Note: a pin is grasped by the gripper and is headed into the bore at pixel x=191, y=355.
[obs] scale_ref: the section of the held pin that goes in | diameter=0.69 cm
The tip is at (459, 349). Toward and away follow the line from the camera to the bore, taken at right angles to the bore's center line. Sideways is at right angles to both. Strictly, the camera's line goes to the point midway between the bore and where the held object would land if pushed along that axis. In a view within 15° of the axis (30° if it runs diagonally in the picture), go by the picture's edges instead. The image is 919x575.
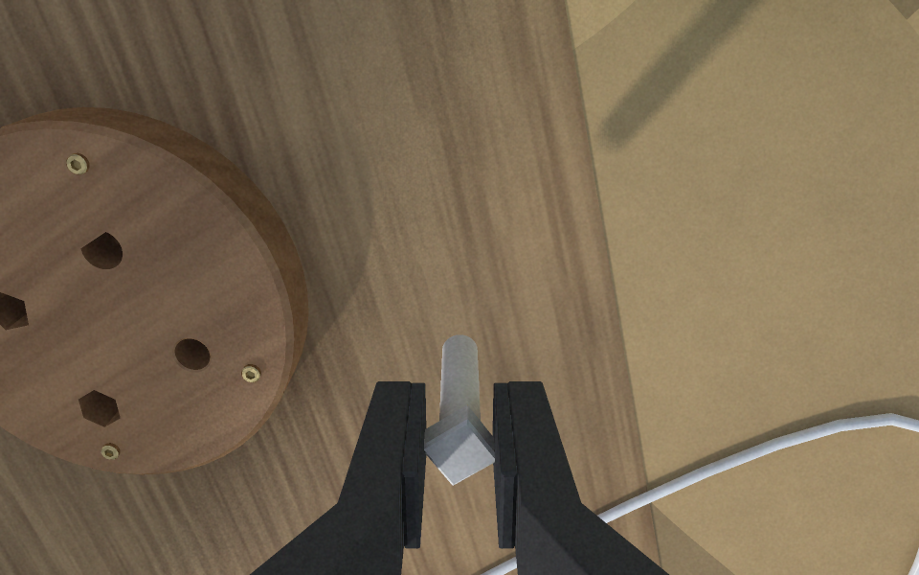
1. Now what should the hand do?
Swing the pin's rear end 3° left and 2° farther from the camera, pivoting on its tip. Move the pin 48.9 mm left and 32.3 mm farther from the camera. Then guide it straight in.
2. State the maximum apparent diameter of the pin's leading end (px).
35
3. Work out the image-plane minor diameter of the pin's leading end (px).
31
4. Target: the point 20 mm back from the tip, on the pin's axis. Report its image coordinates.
(459, 405)
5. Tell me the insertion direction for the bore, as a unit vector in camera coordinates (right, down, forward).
[0.06, -0.42, 0.91]
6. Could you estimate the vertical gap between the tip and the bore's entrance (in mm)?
7.8
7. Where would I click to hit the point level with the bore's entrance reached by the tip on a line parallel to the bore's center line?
(462, 330)
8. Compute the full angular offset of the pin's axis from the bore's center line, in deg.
4
